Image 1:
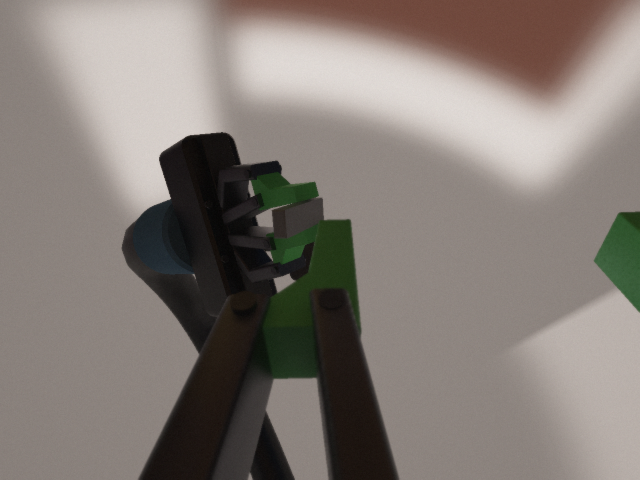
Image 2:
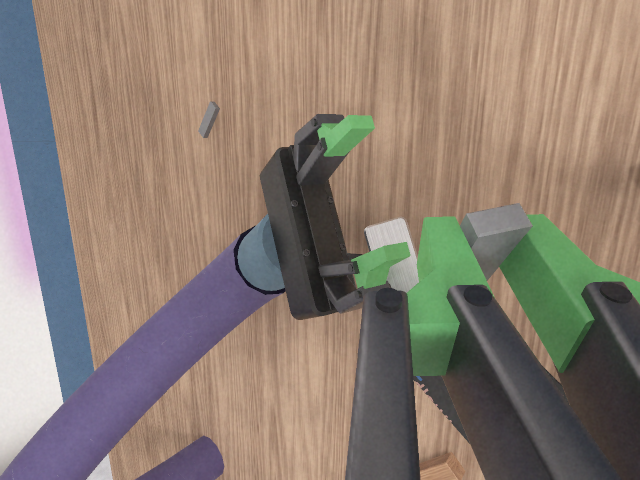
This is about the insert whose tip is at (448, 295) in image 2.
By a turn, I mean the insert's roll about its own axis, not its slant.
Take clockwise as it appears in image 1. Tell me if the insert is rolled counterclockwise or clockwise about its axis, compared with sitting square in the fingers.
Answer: Clockwise

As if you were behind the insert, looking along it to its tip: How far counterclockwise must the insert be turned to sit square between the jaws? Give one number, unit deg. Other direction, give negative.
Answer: -12

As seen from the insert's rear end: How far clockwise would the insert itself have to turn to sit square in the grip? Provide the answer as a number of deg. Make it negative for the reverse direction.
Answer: +12

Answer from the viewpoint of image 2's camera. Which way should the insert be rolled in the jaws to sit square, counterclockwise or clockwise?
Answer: Clockwise
